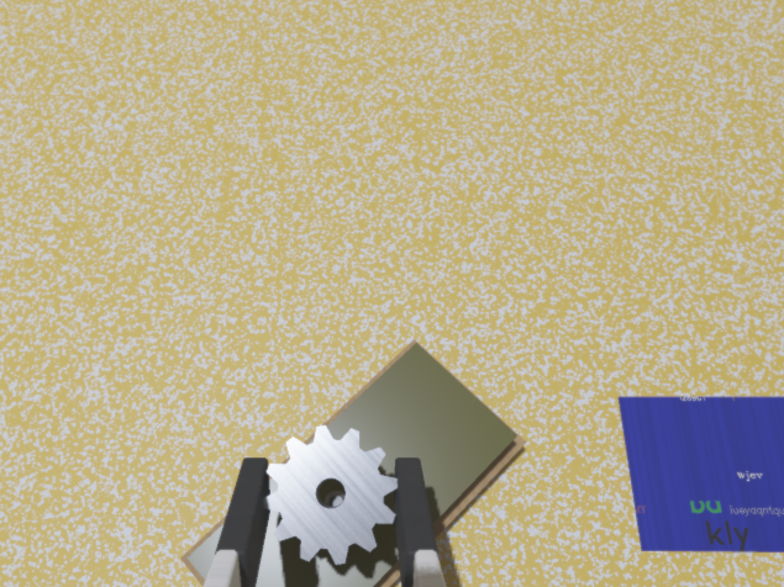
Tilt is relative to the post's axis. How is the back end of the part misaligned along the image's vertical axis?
Tilted down

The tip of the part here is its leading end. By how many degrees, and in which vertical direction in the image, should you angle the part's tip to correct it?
7.8° down

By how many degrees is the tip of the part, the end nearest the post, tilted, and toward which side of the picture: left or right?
2.0° to the left

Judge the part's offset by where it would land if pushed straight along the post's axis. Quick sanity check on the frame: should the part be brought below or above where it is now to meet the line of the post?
Below

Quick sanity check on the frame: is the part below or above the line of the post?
Above

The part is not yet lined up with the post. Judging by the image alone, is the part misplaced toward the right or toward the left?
Toward the left
